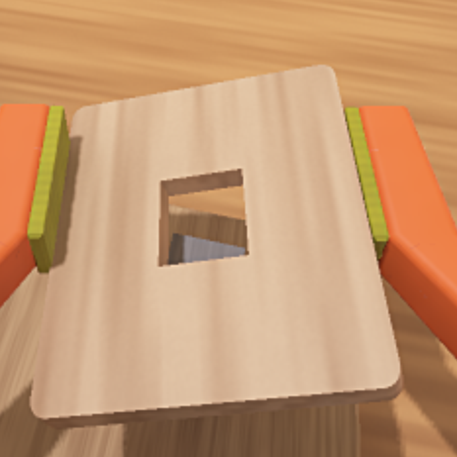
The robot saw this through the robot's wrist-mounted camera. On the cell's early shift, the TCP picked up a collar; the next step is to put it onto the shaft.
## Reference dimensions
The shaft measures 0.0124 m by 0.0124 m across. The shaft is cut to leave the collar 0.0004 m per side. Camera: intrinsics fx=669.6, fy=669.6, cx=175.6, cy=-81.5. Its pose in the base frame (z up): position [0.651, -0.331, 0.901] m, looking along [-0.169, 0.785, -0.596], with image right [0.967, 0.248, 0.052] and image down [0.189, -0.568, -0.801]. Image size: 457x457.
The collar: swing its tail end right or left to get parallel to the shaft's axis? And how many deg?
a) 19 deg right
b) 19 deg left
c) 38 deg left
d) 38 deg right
a

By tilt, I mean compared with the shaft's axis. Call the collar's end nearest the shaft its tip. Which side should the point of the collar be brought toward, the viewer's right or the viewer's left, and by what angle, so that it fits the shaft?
The viewer's left, 19°

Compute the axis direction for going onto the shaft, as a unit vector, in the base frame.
[0.00, 0.00, -1.00]

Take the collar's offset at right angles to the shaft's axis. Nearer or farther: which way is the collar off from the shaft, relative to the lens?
Farther

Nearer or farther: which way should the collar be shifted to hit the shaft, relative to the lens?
Nearer

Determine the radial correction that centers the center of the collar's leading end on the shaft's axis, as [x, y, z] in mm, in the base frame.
[0.1, -0.8, 0.0]

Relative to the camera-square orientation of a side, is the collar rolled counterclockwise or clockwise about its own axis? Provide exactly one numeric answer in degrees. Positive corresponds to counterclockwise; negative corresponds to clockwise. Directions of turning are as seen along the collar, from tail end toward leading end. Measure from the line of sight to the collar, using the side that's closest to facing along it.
-25

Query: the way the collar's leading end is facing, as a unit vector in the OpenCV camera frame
[0.28, 0.75, 0.59]

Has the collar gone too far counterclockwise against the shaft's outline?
Yes

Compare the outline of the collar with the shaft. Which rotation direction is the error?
Counterclockwise

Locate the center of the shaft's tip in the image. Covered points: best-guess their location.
(202, 277)

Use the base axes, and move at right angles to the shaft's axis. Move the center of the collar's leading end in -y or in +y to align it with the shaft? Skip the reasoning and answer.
-y

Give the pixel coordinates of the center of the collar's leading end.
(209, 231)

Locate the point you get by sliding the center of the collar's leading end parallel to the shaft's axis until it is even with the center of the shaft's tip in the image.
(203, 272)

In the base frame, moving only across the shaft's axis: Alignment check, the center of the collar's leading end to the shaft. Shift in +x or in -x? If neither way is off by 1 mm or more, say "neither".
neither

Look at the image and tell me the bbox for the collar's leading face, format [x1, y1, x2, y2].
[42, 79, 408, 431]

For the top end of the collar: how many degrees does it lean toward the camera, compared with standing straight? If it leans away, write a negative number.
+5°

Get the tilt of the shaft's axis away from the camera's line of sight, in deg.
26 deg
